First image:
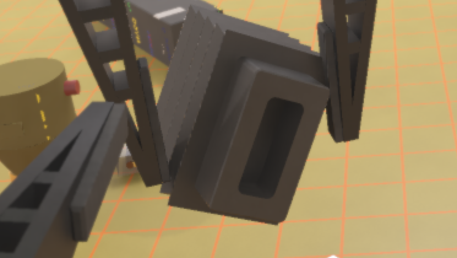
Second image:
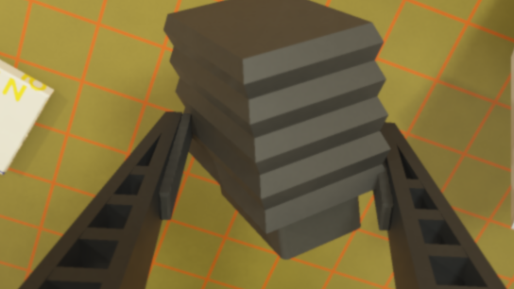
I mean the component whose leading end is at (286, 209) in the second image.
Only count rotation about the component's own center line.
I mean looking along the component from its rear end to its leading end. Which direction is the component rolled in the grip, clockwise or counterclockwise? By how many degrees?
counterclockwise, 29°
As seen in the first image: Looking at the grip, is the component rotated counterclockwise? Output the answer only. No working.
no
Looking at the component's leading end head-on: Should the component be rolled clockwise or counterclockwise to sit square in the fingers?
counterclockwise
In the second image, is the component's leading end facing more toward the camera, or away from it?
away
